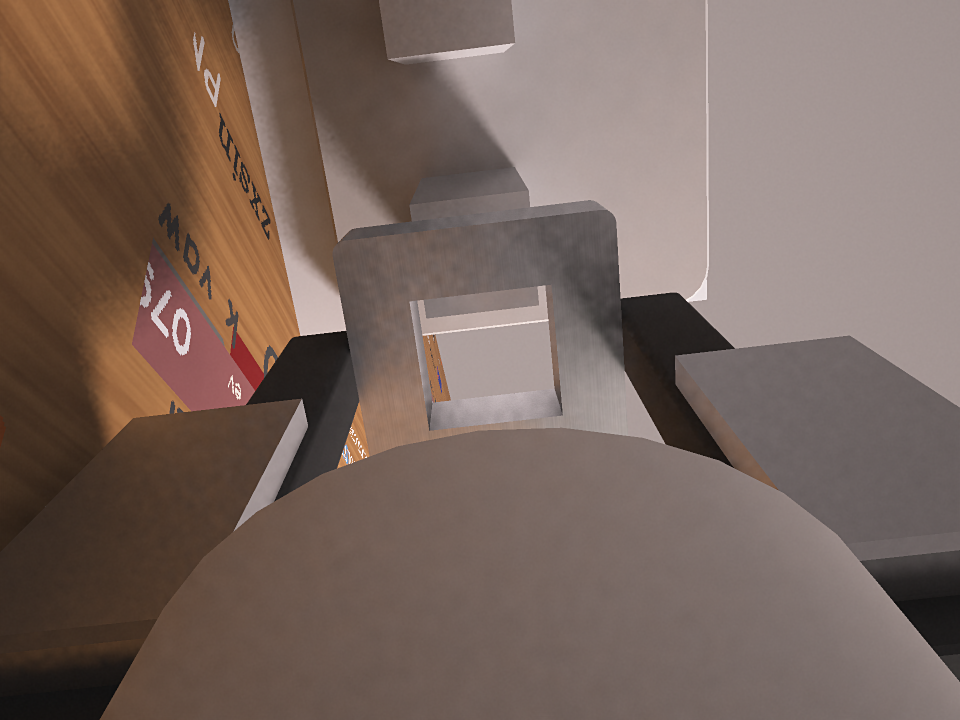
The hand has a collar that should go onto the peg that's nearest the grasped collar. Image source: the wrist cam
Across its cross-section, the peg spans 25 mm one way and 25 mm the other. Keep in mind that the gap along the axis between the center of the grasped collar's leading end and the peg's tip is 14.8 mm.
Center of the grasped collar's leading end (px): (486, 337)
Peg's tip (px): (475, 256)
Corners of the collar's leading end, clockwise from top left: (342, 229), (601, 198), (615, 434), (384, 461)
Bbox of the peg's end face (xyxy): [409, 190, 539, 318]
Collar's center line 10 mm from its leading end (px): (487, 353)
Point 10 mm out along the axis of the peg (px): (476, 267)
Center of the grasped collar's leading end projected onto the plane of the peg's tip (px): (484, 315)
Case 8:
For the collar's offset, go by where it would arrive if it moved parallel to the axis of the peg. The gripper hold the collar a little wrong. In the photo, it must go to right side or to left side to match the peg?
Left side
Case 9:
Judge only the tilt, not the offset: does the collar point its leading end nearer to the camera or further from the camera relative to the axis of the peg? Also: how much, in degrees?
Further, 1.6°
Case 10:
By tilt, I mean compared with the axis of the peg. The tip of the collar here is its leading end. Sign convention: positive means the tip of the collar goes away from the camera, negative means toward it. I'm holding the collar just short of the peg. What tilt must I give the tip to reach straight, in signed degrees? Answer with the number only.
-1.6
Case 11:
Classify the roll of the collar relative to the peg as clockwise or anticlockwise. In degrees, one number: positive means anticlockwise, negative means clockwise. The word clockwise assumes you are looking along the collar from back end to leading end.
0.0
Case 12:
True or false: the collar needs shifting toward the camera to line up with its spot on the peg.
True
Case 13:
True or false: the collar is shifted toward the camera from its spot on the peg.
False
